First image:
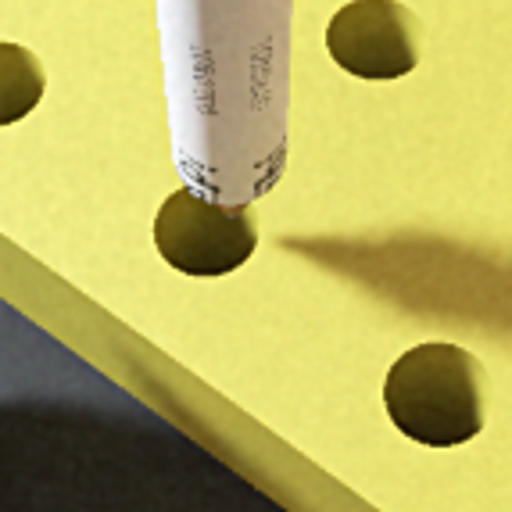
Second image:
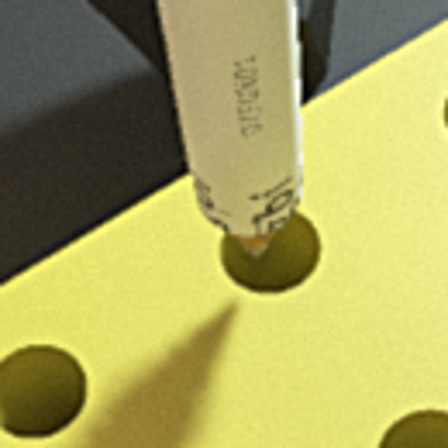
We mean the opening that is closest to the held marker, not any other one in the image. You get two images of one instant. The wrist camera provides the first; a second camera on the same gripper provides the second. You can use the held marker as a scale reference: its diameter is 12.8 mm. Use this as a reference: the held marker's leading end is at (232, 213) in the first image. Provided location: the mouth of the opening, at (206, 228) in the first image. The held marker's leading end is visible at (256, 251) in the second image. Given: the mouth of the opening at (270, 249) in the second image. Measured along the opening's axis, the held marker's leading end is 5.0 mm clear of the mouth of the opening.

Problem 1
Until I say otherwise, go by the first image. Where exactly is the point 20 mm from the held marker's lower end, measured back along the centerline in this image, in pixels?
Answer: (230, 135)

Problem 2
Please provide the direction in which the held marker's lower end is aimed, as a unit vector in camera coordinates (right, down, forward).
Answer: [-0.02, 0.22, 0.98]

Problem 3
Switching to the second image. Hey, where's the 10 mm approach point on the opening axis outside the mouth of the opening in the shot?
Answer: (266, 209)

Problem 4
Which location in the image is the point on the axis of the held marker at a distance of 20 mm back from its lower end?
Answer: (246, 166)

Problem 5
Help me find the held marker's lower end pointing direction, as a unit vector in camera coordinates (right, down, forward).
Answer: [0.12, 0.35, 0.93]

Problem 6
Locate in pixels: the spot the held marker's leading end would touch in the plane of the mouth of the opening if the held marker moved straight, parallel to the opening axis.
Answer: (258, 270)

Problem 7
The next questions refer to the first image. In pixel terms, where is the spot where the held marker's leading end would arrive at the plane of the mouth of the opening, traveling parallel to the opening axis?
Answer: (234, 231)

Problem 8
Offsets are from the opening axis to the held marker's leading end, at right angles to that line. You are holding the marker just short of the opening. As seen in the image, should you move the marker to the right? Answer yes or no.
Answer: No

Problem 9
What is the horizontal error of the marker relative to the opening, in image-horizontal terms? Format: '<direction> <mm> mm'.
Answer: right 3 mm

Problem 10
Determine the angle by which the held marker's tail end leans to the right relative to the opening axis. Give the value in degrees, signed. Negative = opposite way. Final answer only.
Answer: 1

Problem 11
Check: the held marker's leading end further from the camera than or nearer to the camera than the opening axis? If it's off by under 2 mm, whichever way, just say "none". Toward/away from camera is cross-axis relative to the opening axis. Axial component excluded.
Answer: none
